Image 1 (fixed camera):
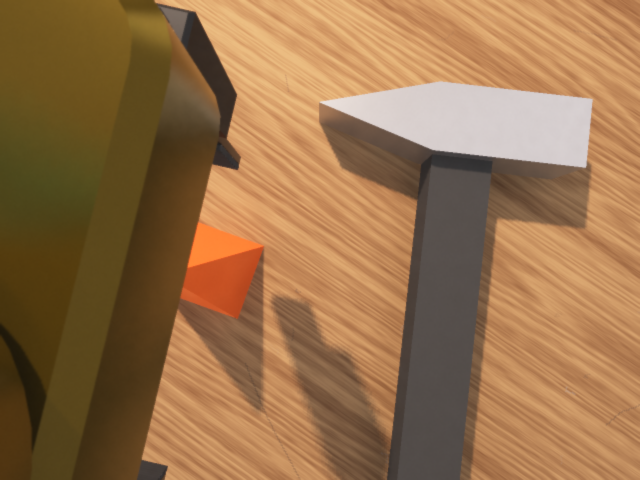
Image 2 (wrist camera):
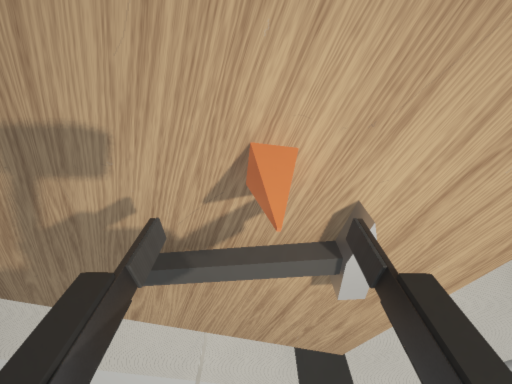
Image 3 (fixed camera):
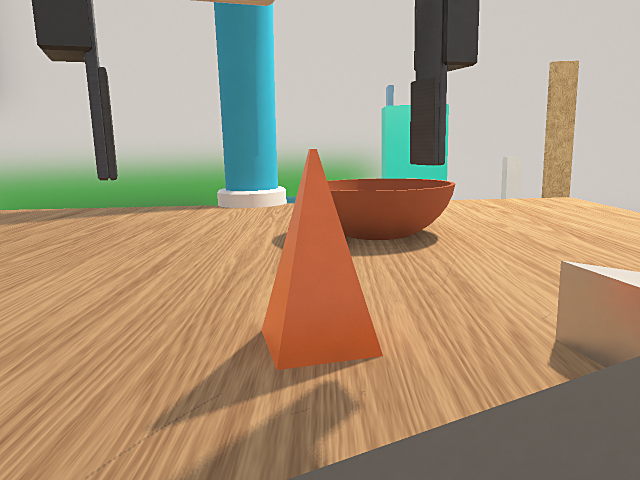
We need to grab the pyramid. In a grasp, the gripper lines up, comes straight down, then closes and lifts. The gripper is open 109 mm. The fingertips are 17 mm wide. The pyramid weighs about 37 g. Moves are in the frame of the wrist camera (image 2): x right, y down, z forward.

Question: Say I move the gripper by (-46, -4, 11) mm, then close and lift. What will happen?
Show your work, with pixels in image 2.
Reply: Open fingertips: (100, 218) and (269, 218)
Their height above the table: 57 mm
Way in: a finger hits the pyramid at (276, 231).
Answer: A finger hits the pyramid on the way in.

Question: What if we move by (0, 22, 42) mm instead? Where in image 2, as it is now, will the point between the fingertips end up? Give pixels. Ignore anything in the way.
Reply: (256, 246)

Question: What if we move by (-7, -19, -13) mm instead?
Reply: (242, 196)

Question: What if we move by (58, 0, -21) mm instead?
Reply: (377, 236)

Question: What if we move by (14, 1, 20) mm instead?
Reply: (276, 223)
